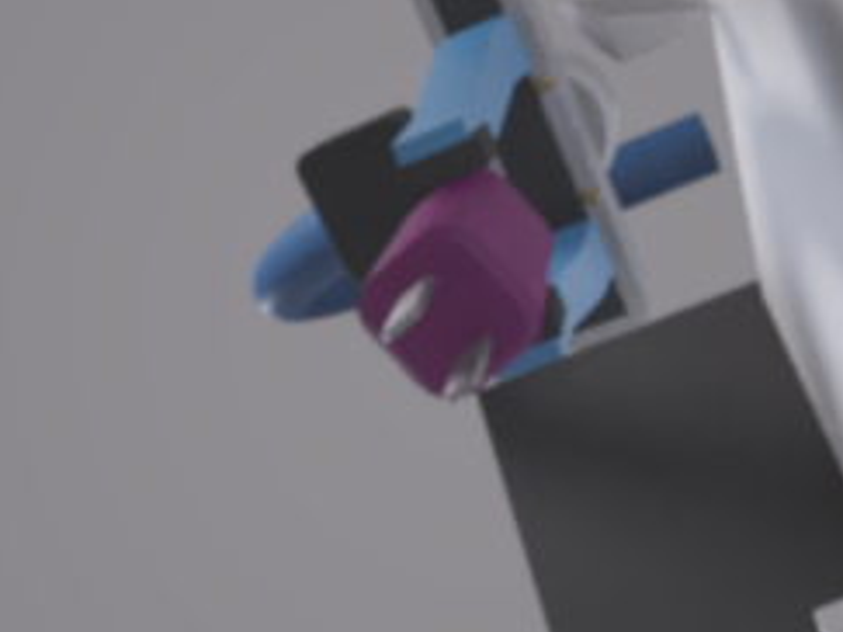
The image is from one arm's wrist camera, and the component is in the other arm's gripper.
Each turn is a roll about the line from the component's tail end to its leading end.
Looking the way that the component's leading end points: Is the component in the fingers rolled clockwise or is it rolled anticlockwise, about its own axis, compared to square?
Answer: clockwise

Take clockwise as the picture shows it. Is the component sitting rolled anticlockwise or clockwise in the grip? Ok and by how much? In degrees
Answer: anticlockwise, 19°

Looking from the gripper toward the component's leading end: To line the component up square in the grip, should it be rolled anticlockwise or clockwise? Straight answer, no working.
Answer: anticlockwise
